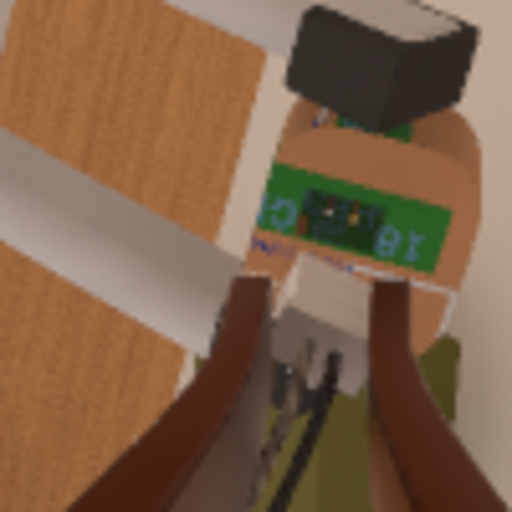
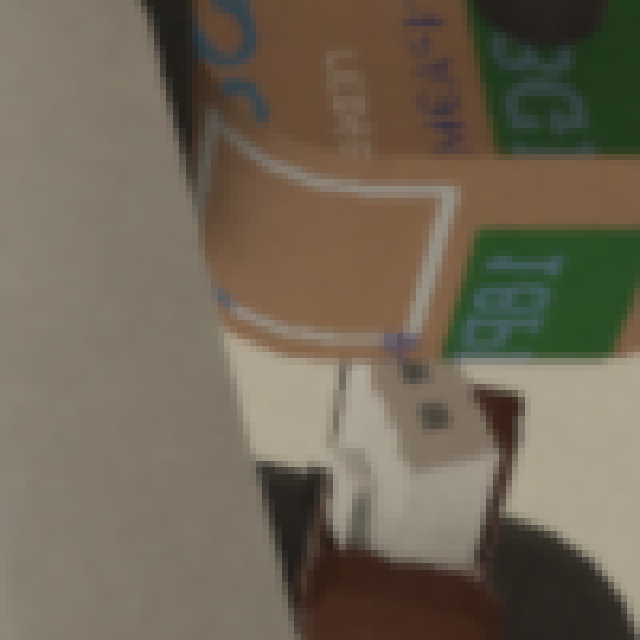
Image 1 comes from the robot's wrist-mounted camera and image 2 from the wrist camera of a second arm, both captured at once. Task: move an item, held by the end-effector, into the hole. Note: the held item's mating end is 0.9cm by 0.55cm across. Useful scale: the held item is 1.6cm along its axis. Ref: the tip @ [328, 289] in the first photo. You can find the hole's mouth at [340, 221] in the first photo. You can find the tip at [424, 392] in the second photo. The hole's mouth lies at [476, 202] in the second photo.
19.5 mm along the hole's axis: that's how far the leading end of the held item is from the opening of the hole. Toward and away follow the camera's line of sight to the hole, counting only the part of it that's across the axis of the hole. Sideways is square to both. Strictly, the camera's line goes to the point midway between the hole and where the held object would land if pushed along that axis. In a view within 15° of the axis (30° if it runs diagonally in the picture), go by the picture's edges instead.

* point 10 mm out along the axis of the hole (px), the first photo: [334, 255]
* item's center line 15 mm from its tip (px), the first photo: [321, 346]
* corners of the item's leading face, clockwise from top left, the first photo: [302, 250], [377, 287], [353, 328], [278, 291]
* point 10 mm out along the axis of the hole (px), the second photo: [447, 304]
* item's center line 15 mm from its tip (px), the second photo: [401, 512]
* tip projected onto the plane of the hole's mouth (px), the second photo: [479, 202]
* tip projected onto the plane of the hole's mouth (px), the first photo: [340, 220]
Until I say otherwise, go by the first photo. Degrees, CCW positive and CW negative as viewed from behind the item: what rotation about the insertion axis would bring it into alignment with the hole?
13°
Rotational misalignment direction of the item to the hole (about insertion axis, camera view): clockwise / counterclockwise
clockwise
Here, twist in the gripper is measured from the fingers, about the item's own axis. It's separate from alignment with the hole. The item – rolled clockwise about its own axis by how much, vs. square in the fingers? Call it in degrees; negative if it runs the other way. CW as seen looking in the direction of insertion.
28
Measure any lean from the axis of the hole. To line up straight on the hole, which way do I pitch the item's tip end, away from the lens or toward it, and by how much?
Toward the lens, 3°
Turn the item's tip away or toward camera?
toward
